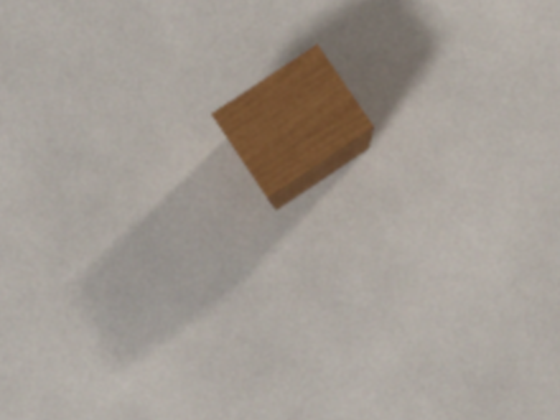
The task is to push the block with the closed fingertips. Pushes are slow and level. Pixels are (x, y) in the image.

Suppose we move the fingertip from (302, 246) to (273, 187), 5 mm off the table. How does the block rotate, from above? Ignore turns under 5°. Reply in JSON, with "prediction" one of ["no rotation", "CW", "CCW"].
{"prediction": "CW"}
